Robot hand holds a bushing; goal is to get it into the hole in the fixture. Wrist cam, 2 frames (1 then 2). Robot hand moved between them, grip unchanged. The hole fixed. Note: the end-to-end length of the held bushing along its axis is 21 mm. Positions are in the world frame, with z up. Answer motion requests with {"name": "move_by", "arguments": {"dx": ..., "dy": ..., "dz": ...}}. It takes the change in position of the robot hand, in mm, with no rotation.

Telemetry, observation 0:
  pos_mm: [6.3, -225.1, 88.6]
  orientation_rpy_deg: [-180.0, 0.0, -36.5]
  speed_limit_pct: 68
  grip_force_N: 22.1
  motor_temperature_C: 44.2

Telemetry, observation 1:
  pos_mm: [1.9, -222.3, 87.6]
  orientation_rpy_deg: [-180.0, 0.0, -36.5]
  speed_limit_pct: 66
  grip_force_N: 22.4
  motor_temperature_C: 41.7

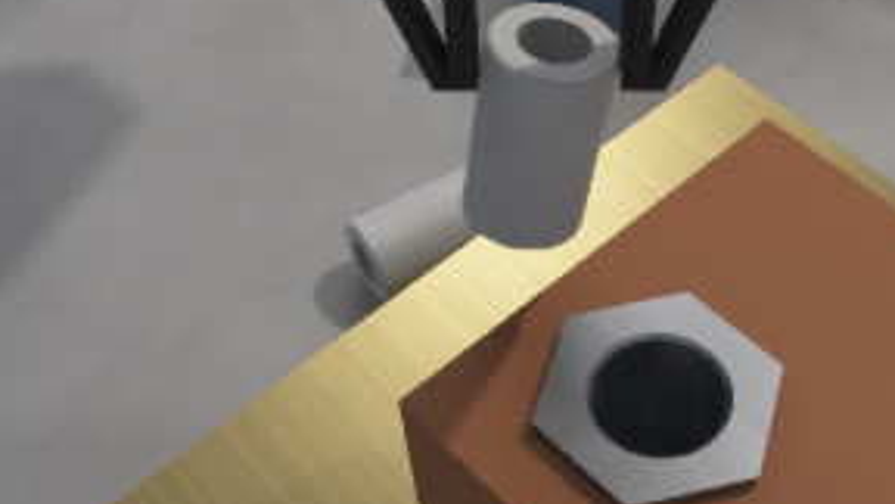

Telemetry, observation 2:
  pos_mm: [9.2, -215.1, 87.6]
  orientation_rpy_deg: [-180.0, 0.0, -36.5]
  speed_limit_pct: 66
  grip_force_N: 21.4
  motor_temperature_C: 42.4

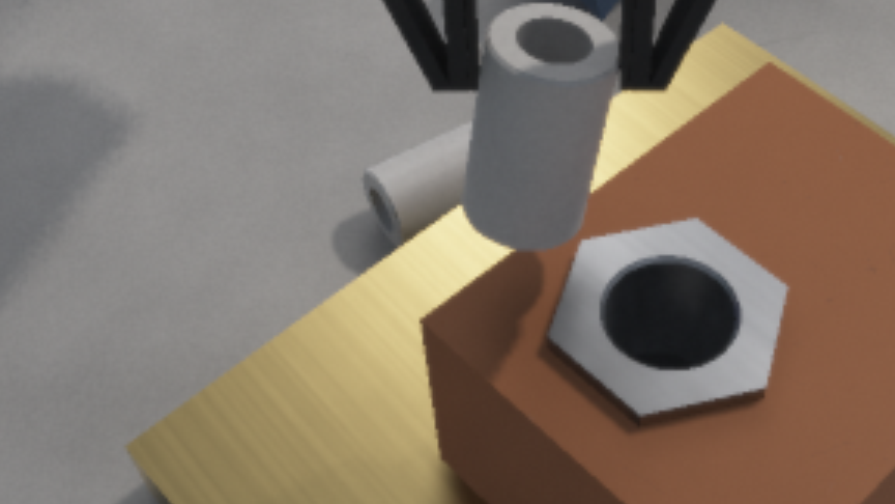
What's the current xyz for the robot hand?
[9.2, -215.1, 87.6]
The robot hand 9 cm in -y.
{"name": "move_by", "arguments": {"dx": 0.0, "dy": -90.0, "dz": 0.0}}
